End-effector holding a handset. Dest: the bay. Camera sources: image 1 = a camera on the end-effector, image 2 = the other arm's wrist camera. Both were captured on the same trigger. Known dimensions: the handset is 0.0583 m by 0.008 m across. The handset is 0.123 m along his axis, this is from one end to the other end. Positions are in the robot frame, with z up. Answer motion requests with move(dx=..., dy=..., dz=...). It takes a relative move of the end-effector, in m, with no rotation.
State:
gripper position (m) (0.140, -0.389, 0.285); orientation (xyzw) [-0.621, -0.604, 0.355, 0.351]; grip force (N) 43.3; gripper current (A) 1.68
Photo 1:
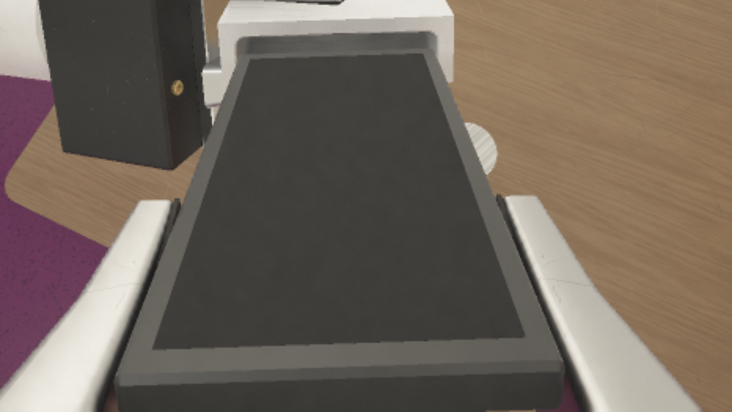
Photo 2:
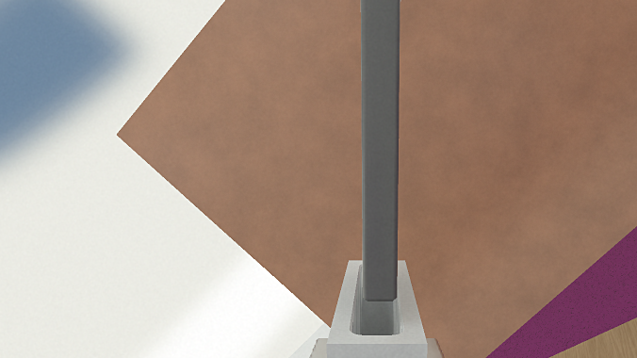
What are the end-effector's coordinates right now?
(0.140, -0.389, 0.285)
